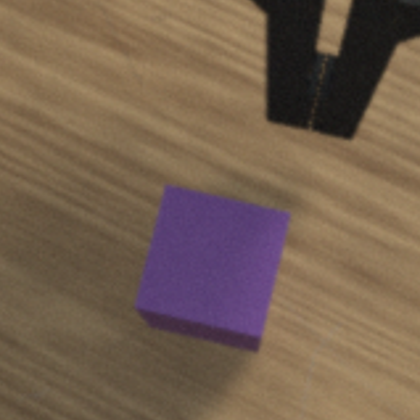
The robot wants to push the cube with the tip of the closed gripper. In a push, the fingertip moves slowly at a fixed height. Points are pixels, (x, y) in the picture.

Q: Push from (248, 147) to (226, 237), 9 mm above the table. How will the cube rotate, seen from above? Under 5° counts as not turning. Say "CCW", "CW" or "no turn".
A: no turn
